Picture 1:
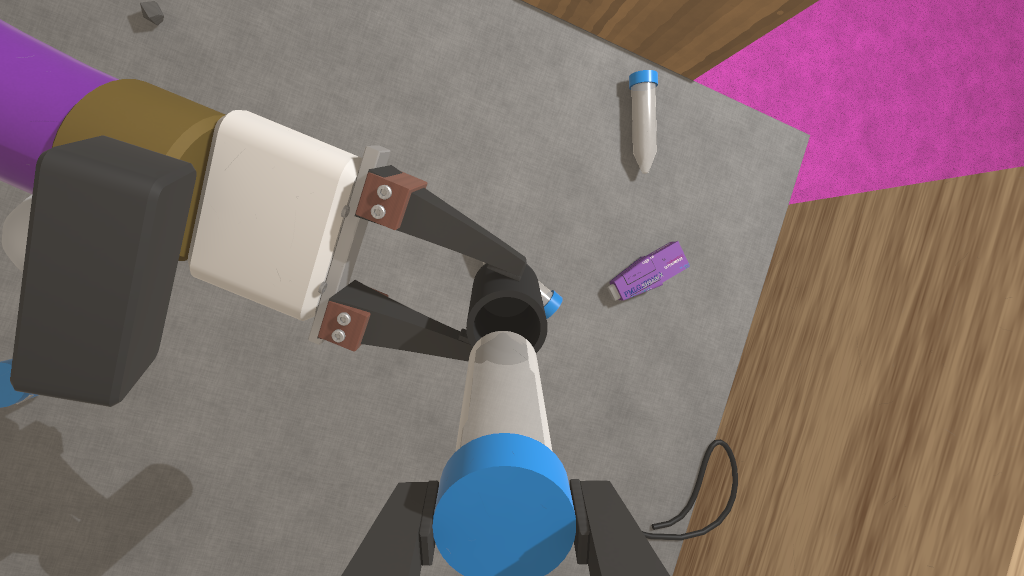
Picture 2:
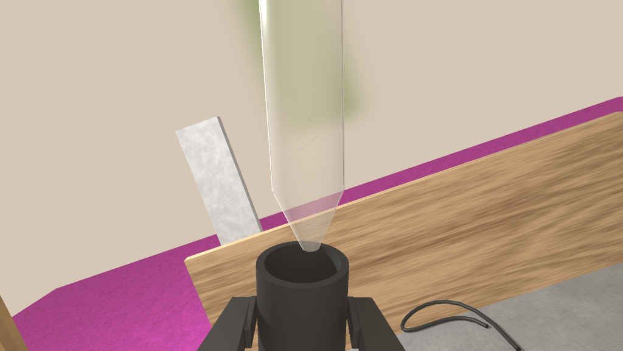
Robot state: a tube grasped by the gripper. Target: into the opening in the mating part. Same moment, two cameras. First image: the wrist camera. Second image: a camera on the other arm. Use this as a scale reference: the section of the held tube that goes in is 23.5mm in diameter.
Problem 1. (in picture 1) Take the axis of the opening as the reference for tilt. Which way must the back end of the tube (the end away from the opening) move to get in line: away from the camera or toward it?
Away from the camera

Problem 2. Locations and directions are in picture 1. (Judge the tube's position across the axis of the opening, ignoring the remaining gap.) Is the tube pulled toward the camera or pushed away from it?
pushed

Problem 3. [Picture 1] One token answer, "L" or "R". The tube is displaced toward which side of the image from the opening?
L

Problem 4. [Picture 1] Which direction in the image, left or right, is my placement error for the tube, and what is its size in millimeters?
Left, 1.7 mm

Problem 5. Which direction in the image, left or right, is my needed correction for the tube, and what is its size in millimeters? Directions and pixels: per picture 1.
Right, 1.7 mm
